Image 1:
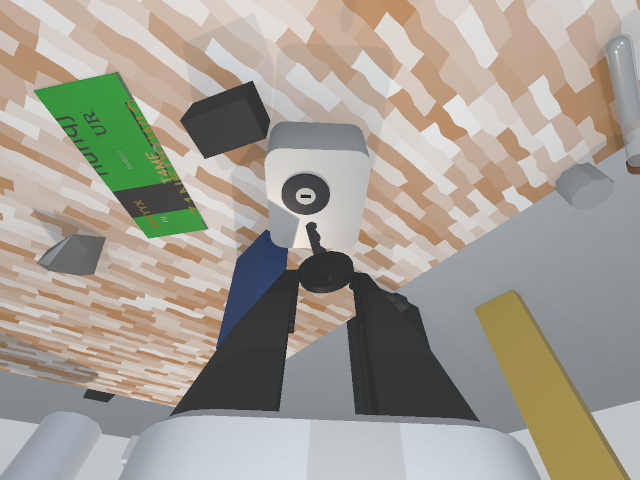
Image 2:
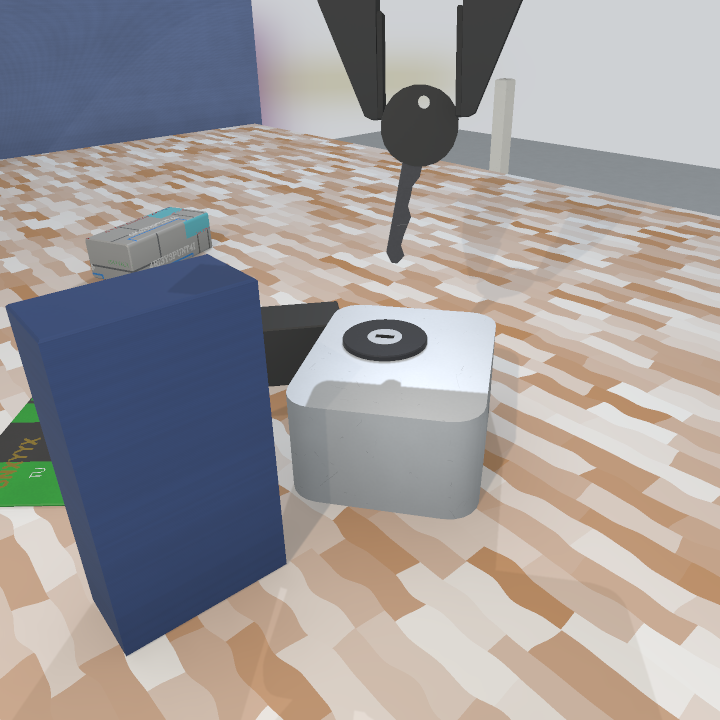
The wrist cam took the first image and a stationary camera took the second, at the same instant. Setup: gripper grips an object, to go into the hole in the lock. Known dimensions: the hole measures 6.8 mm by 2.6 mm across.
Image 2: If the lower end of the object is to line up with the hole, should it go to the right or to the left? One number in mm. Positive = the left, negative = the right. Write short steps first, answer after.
Tip at (394, 262), hole at (384, 336)
Gap along the axis ≈ 27.8 mm
Pushed straight in, it lands at (394, 335)
Its miss has a component of 9.1 px to the right
Scale that way ≈ 2.78 px/mm
Offset = 9.1 / 2.78 = 3.3 mm
So: +3.3
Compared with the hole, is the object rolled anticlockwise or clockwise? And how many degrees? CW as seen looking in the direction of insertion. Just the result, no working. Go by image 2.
12° anticlockwise
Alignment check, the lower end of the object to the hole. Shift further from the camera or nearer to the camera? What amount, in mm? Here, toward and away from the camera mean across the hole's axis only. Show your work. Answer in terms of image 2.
Image 2: tip at (394, 262), hole at (384, 336)
Image 1: tip at (310, 223), hole at (305, 196)
Let g be the gap along the axis, d the offset away from image 2's camera, and s the offset to the right in image 2
s ≈ 3.3 mm
In image 2 it looks 25.2 mm out along the axis: 0.9 g + 0.44 d = 25.2
In image 1 it looks 15.2 mm out along the axis: 0.58 g - 0.8 d - 0.15 s = 15.2
Solving: g = 27.8 mm, d = 0.5 mm
So: 0.5 mm nearer
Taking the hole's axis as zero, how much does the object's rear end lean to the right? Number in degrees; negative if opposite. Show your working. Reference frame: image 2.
Tip at (394, 262)
50 mm back along its center line: (422, 108)
If it were straight, that would be at (394, 107)
The difference has a component of 29.4 px to the right
At about 3.21 px/mm, that's 29.4 / 3.21 = 9.2 mm
Its rear end leans asin(9.2 / 50) = 11° that way, so its tip points to the left
So: +11
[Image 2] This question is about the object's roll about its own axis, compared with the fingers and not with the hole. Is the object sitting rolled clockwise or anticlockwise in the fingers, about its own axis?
anticlockwise
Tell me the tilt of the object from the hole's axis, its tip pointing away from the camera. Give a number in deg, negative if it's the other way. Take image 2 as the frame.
-11
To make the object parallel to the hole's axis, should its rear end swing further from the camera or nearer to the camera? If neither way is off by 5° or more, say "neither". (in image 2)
nearer
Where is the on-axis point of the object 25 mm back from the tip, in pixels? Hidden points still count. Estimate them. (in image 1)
(318, 247)
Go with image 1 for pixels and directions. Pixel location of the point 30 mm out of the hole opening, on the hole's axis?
(305, 227)
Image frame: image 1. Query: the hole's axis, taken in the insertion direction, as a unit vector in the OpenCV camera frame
[-0.02, -0.69, 0.72]
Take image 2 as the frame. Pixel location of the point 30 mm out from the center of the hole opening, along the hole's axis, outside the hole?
(384, 257)
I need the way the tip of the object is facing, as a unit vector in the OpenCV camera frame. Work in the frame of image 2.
[-0.17, 0.94, 0.30]
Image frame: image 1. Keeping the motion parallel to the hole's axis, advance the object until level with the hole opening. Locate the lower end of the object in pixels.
(310, 194)
